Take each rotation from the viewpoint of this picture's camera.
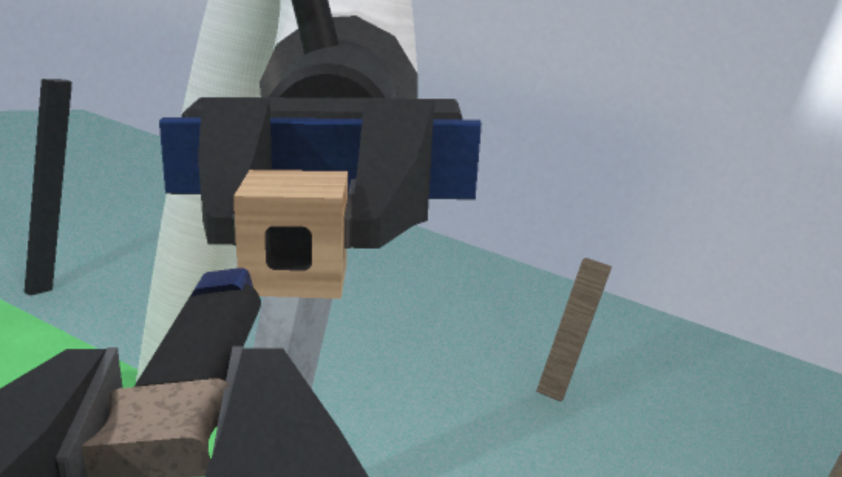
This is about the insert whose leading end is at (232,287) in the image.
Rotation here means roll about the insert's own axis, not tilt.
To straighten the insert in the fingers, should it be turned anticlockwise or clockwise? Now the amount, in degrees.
Clockwise, 11°
